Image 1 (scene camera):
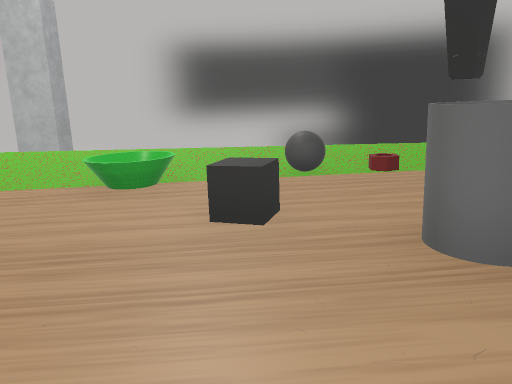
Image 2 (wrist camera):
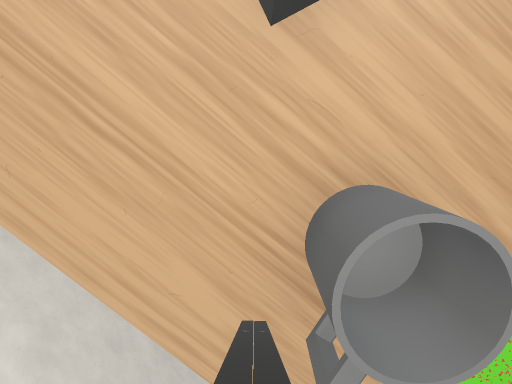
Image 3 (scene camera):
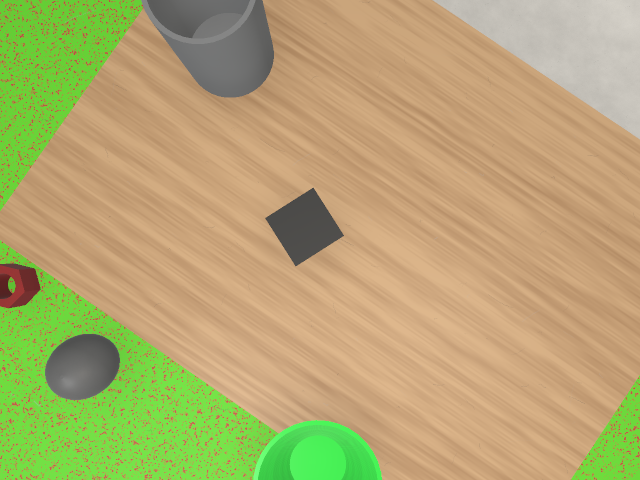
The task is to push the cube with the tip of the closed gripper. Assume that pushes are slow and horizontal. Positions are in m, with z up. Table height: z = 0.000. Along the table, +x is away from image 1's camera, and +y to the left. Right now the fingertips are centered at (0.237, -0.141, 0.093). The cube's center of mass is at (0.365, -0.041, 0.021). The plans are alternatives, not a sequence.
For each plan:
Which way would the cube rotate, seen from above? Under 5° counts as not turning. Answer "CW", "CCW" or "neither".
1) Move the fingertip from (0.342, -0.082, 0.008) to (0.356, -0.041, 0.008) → CW
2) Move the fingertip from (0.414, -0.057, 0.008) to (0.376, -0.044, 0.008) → neither
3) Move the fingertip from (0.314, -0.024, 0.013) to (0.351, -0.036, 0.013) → neither
